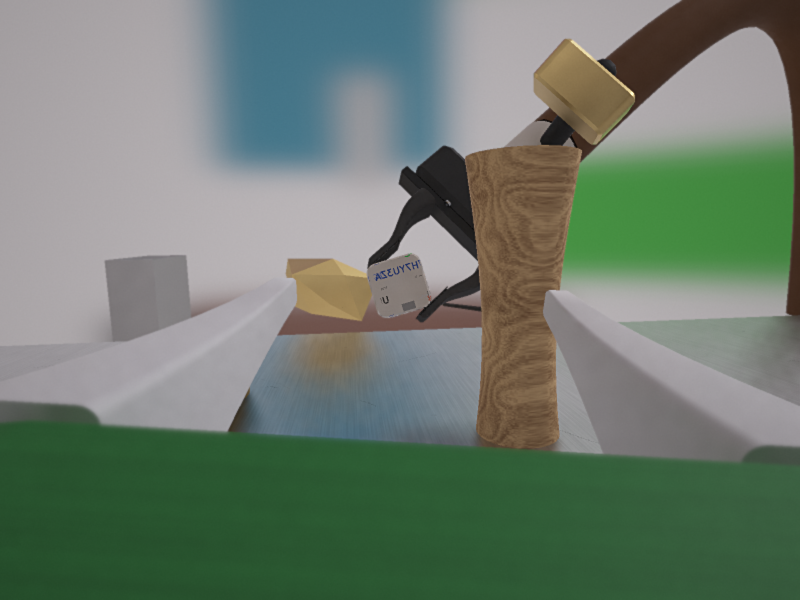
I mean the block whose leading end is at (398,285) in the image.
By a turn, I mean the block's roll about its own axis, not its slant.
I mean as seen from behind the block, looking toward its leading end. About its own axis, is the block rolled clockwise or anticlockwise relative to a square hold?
anticlockwise
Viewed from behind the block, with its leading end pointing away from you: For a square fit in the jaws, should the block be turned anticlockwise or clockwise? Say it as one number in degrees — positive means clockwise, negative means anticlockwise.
28
